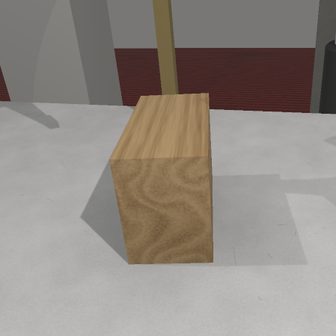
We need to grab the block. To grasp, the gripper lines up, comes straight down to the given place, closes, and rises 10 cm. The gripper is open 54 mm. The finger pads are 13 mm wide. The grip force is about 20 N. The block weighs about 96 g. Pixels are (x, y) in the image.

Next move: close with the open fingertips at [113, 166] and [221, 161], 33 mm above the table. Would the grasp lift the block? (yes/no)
yes
